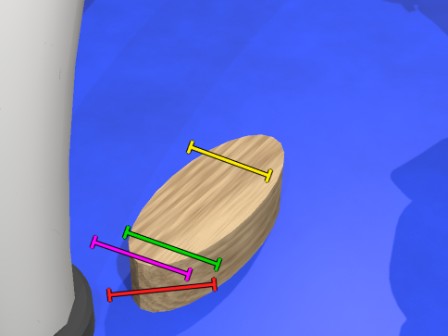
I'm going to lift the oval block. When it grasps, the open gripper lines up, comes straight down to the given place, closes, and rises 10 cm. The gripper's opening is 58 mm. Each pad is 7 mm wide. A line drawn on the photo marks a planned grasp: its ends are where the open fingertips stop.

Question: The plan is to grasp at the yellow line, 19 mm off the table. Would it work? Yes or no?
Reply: No
